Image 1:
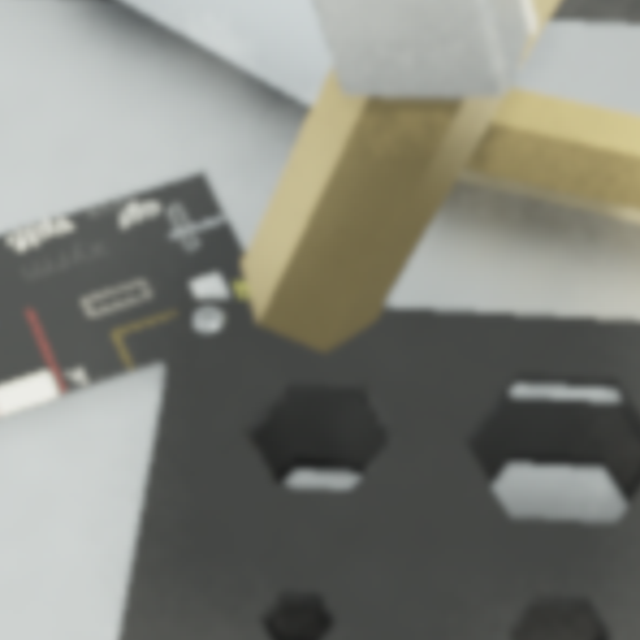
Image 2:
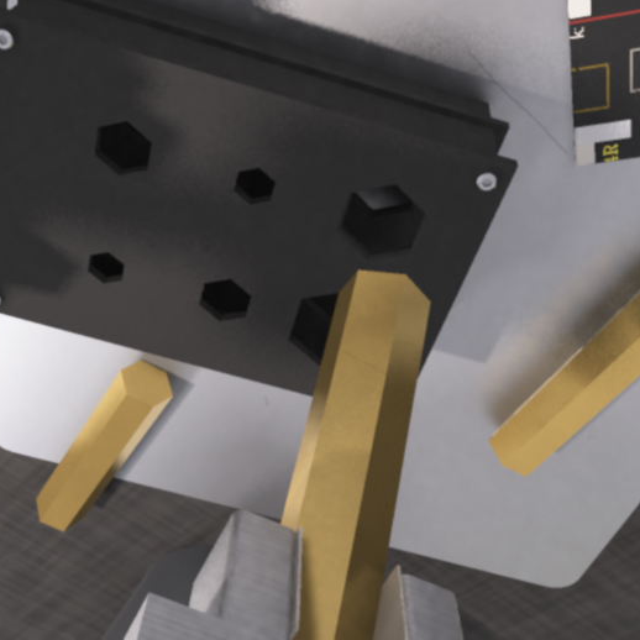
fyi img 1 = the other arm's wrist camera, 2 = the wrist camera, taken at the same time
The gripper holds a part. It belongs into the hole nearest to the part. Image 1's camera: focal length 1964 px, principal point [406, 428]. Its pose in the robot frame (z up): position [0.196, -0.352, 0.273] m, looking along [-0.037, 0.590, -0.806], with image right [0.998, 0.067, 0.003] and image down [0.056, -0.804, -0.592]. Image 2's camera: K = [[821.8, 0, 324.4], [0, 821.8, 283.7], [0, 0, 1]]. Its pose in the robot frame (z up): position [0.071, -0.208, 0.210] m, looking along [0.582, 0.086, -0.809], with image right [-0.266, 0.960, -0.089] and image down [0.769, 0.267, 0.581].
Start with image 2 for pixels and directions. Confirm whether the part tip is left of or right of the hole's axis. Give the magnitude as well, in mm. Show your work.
Tip at [384, 297], hole at [382, 223]
Gap along the axis ≈ 30.4 mm
Pushed straight in, it lands at [388, 223]
Its miss has a component of 6.0 px right
Scale that way ≈ 4.1 px/mm
Offset = 6.0 / 4.1 = 1.5 mm
So: 1.5 mm right
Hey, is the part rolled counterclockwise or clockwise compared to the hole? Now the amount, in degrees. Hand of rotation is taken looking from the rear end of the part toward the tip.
10 degrees clockwise
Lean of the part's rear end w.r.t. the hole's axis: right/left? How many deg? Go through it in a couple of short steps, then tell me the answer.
Tip at [384, 297]
50 mm back along its center line: [337, 520]
If it were straight, that would be at [374, 477]
The difference has a component of 36.4 px left
At about 5.82 px/mm, that's 36.4 / 5.82 = 6.3 mm
Its rear end leans asin(6.3 / 50) = 7° that way, so its tip points right
So: 7 degrees left
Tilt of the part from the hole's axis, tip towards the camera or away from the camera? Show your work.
If it were straight, the part would be seen about 36° from end-on
It's seen about 55° from end-on
Its rear end leans 55 - 36 = 19° away from the camera, so its tip points towards the camera
So: towards
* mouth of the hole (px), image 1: [319, 431]
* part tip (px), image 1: [309, 291]
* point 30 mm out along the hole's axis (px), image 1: [312, 301]
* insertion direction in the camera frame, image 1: [0.00, 0.59, 0.81]
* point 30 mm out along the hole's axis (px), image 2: [377, 295]
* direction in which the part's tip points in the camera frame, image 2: [0.21, -0.79, 0.58]
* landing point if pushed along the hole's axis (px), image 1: [316, 424]
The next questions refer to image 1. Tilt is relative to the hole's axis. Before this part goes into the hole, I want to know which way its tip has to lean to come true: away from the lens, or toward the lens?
Toward the lens
